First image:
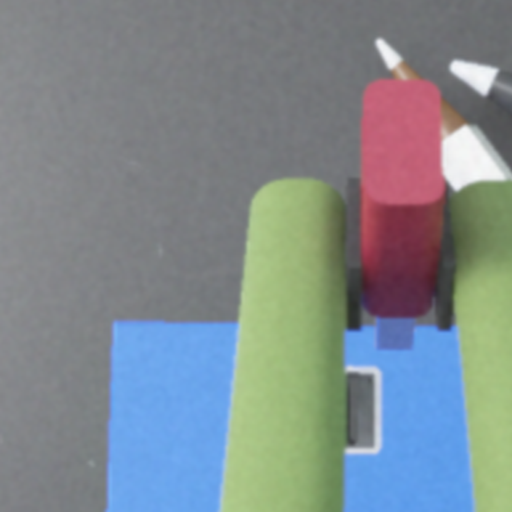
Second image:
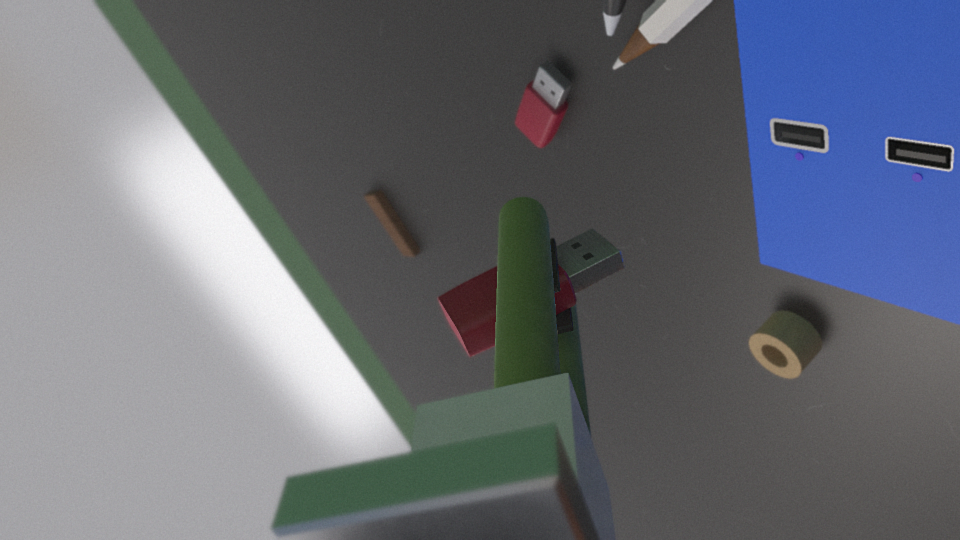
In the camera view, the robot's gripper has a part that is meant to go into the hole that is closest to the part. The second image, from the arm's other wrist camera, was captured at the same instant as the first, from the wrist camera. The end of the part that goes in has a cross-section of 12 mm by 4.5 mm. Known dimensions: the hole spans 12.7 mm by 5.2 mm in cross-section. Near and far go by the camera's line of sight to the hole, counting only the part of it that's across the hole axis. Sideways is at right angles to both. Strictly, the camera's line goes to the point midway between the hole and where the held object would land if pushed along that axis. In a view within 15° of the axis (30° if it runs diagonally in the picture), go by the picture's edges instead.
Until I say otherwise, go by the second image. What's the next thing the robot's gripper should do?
Tilt the part's rear end 9.4 degrees toward the bottom of the picture and 15.6 degrees to the near side, pivoting on its tip. Move the part 0.005 m toward the bottom of the picture and 0.005 m to the near side. Then guide it straight in.
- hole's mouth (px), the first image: [360, 410]
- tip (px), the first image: [393, 308]
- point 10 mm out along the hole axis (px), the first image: [363, 403]
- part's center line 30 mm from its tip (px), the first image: [401, 172]
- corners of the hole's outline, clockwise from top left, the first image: [344, 371], [375, 372], [375, 448], [343, 448]
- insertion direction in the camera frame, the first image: [-0.01, 0.24, 0.97]
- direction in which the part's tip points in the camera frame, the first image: [0.04, 0.53, 0.85]
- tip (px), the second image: [608, 247]
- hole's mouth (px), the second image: [798, 135]
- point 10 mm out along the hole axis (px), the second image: [772, 154]
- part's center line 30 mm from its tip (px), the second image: [479, 313]
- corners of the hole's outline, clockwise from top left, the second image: [773, 121], [824, 128], [825, 149], [774, 141]
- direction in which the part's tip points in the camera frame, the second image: [0.89, -0.44, 0.13]
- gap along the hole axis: 0.056 m
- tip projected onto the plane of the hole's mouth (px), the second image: [771, 127]
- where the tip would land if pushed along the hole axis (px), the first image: [365, 369]
